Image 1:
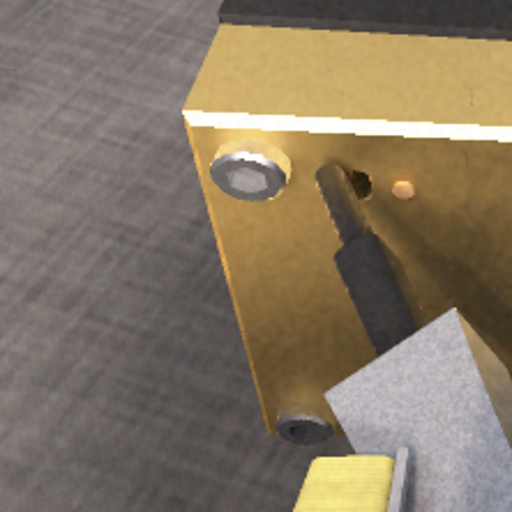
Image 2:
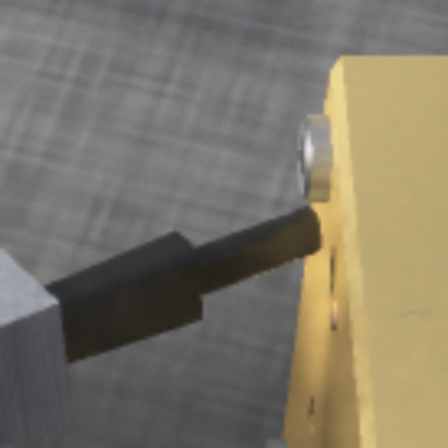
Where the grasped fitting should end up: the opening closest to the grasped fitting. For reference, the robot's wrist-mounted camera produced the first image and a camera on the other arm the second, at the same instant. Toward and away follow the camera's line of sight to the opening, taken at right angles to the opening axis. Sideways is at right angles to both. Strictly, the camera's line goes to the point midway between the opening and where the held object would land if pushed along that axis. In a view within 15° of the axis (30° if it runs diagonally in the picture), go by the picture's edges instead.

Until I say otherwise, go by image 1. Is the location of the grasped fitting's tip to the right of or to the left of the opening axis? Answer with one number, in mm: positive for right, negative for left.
-2

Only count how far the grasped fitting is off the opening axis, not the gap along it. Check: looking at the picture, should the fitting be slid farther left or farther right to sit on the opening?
Farther right

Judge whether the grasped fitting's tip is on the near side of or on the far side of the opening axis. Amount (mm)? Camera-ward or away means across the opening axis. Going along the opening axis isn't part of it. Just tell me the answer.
2 mm to the near side

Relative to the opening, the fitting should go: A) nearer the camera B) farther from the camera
B

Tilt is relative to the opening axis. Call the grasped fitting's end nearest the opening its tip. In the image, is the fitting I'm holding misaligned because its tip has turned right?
No

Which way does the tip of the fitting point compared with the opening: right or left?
Left

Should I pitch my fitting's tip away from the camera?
No.

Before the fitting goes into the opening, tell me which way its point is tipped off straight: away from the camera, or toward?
Away

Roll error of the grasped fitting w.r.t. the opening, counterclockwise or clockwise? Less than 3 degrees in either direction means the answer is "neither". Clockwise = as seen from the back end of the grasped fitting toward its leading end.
counterclockwise

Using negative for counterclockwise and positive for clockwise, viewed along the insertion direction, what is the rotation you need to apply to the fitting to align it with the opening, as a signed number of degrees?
+22.2°

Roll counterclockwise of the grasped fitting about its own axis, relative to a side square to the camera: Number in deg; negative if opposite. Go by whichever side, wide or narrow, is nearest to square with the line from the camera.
+11.6
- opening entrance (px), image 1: (356, 186)
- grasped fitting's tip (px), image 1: (331, 177)
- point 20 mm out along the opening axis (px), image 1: (305, 384)
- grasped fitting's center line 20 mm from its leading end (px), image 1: (405, 345)
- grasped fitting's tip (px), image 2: (313, 228)
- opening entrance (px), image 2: (332, 270)
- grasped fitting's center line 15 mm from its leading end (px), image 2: (137, 294)
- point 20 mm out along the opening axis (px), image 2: (65, 270)
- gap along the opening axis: 2 mm
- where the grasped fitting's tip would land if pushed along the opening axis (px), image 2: (334, 228)
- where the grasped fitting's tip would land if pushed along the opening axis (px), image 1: (335, 164)
